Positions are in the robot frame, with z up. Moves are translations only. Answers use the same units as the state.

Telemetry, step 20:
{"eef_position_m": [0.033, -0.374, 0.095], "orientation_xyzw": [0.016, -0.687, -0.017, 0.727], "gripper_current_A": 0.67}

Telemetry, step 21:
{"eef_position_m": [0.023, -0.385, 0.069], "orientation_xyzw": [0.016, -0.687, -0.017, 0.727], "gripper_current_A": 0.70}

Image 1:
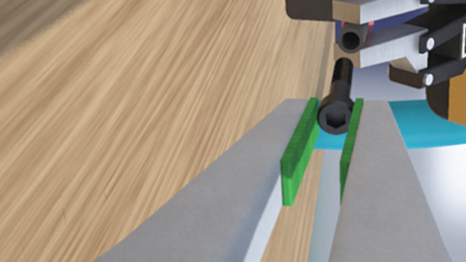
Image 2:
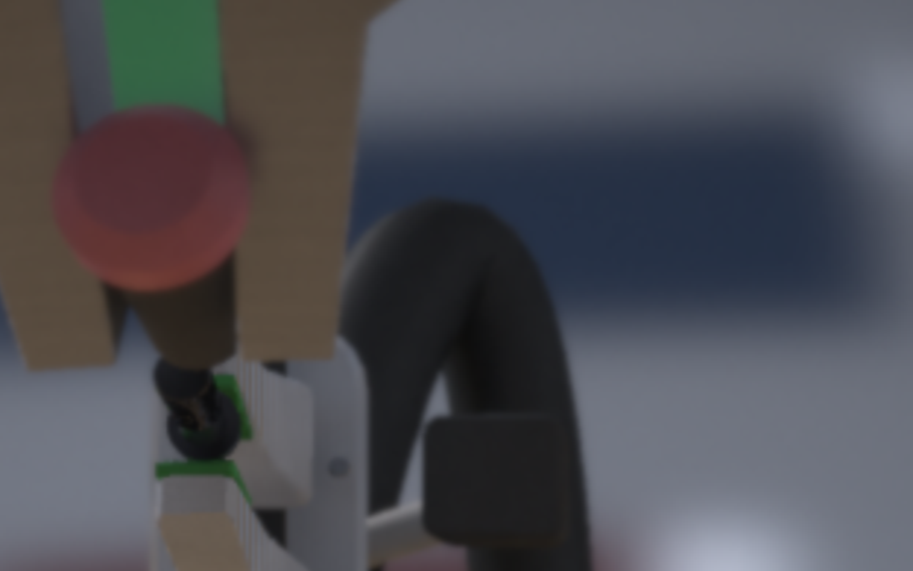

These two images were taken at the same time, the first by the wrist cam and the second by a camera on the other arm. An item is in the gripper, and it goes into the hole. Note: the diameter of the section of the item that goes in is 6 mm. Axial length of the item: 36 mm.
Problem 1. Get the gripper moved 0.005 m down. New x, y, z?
[0.023, -0.385, 0.064]
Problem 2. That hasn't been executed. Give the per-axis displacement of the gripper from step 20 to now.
[-0.010, -0.011, -0.026]
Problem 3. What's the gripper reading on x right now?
0.023 m
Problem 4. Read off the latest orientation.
[0.016, -0.687, -0.017, 0.727]
